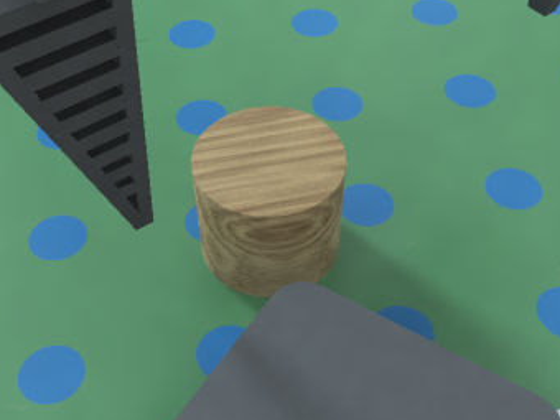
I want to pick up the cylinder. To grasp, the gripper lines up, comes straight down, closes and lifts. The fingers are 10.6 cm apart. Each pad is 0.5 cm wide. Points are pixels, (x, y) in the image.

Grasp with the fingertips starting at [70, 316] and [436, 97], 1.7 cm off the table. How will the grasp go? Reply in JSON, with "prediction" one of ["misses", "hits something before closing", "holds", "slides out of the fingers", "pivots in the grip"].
{"prediction": "holds"}
